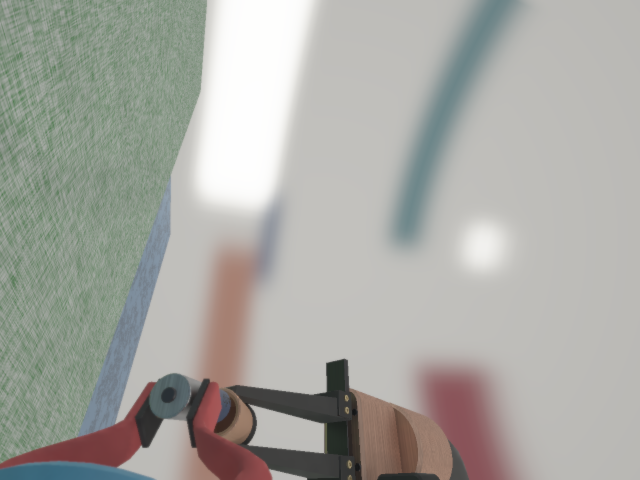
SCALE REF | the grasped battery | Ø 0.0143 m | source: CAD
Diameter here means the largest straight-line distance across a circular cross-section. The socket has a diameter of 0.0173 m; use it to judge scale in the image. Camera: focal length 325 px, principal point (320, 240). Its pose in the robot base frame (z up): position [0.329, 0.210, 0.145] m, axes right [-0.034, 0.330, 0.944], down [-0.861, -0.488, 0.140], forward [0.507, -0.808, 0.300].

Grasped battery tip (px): (215, 405)
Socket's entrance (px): (217, 412)
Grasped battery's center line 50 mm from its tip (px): (169, 395)
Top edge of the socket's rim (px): (220, 393)
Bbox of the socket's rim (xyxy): [199, 393, 235, 432]
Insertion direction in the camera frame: [0.00, 0.61, 0.79]
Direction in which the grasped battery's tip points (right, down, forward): [0.04, 0.51, 0.86]
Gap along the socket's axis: 5 mm
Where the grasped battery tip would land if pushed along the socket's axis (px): (218, 407)
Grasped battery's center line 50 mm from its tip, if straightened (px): (179, 376)
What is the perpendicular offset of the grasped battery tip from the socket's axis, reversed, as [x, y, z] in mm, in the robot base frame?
[-1.9, 0.2, -0.2]
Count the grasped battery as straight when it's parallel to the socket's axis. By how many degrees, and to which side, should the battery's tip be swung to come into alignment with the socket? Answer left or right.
2 degrees, left
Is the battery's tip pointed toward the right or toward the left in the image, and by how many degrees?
Toward the right, 2°
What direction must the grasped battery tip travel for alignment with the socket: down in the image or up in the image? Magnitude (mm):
Down, 2 mm
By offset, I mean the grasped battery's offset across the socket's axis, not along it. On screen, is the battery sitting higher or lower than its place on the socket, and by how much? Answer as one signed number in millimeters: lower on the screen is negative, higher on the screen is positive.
+2 mm
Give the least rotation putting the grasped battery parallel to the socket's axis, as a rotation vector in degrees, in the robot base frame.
[3, -3, -6]
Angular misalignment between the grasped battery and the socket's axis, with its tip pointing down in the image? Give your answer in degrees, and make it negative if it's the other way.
-7
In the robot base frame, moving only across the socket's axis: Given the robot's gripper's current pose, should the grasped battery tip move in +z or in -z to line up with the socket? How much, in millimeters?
0 mm
